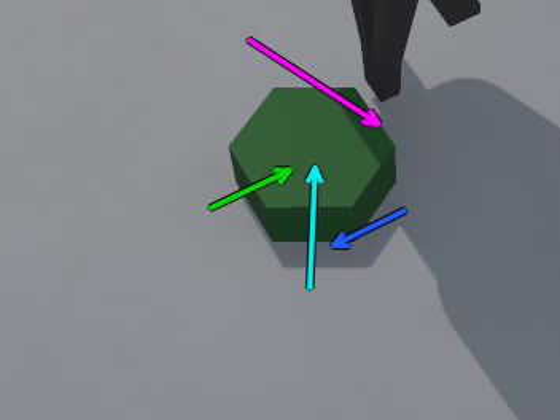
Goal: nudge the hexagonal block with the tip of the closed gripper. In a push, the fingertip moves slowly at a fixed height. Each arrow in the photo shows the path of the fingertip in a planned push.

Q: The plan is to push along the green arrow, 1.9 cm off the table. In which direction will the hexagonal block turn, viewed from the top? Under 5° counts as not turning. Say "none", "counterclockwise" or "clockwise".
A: none
